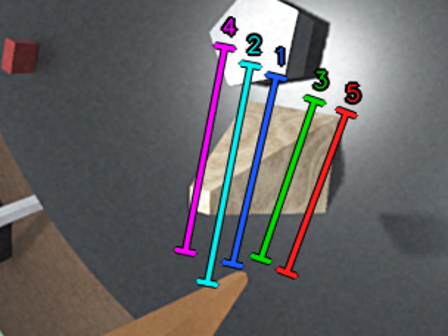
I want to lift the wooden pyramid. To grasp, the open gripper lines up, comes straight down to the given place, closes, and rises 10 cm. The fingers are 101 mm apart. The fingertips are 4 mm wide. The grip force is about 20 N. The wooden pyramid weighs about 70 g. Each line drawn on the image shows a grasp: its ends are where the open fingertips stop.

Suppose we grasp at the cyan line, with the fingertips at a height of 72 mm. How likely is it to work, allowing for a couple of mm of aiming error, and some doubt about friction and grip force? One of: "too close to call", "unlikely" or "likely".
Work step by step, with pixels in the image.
Open fingertips: (207, 282) and (250, 65)
Way in: clear.
The fingers overlap it by 16 mm from their tips.
Width at the pads: 17 mm
Once gripped, the pads press on it about 20° from head-on.
Weight: about 70 g
Center of mass: (267, 165), 1 mm horizontally from the middle of where it's gripped
The pads can hold that.
Answer: likely
